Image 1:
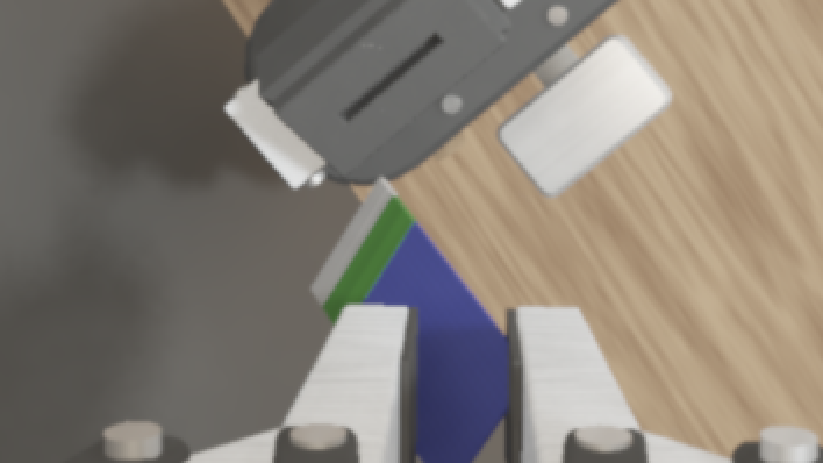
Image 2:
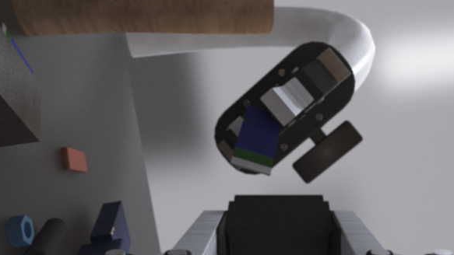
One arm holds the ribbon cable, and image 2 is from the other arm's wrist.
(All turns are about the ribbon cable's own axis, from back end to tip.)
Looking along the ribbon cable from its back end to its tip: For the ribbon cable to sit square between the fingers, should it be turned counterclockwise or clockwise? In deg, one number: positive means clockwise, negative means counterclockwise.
-36

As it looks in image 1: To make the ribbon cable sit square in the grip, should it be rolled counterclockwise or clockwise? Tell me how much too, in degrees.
36 degrees counterclockwise

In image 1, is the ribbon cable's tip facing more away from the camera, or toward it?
away
